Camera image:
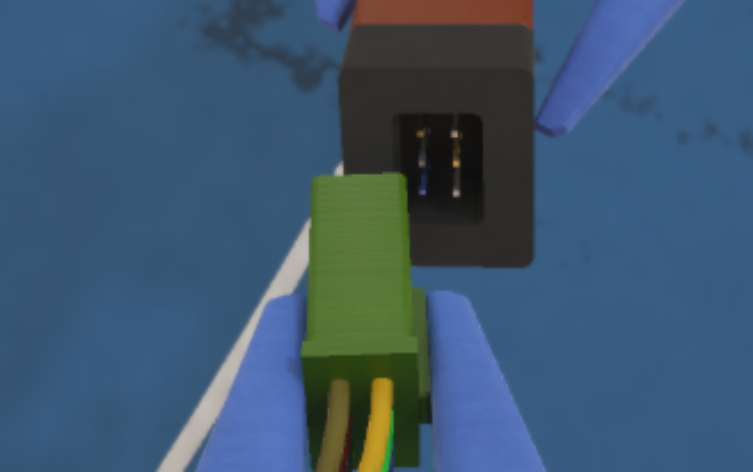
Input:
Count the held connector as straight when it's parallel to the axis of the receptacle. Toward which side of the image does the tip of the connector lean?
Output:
Left
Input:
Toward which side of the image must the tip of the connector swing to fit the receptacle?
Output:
Right
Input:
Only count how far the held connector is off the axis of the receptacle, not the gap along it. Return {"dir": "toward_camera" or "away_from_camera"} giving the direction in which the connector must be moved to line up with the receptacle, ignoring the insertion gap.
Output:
{"dir": "toward_camera"}
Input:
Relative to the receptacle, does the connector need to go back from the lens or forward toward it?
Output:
Forward toward the lens, 2.0 mm.
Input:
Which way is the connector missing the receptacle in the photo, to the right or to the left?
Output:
It's missing it to the left.
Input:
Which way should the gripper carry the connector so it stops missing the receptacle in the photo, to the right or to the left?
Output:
It should carry it to the right.
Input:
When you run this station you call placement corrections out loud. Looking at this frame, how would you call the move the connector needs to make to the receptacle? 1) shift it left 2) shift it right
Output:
2
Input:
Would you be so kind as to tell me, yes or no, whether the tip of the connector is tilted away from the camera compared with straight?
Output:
No
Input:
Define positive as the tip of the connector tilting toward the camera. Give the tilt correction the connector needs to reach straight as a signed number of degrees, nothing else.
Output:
-9
